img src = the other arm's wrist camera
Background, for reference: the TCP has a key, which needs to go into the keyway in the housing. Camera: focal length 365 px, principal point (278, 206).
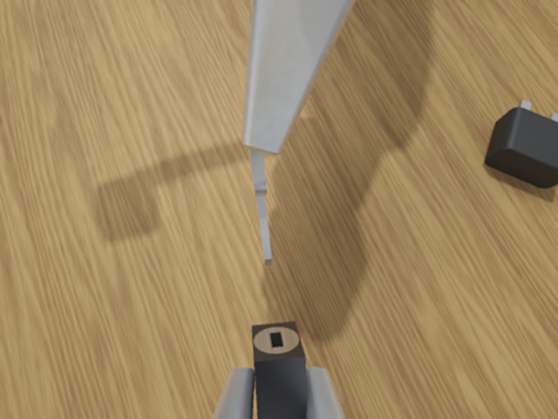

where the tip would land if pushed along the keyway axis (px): (269, 295)
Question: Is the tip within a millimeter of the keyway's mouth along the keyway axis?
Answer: no
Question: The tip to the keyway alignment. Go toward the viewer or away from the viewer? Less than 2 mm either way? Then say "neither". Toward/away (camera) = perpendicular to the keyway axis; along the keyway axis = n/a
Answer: toward
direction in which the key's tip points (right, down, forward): [0.10, 0.97, 0.23]
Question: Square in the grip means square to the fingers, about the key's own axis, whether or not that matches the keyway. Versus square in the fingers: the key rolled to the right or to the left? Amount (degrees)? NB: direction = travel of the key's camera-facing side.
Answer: 0°
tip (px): (268, 264)
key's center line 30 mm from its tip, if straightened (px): (263, 174)
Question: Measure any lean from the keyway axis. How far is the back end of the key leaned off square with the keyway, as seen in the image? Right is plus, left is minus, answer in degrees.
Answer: -4°
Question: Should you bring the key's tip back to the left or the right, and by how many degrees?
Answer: The left, 4°
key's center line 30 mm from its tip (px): (257, 175)
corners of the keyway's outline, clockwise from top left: (269, 333), (280, 332), (283, 346), (271, 348)
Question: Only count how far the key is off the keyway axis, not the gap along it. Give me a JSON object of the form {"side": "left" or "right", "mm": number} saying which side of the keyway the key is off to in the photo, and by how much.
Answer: {"side": "left", "mm": 1.4}
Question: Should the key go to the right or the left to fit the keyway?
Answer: It should go to the right.
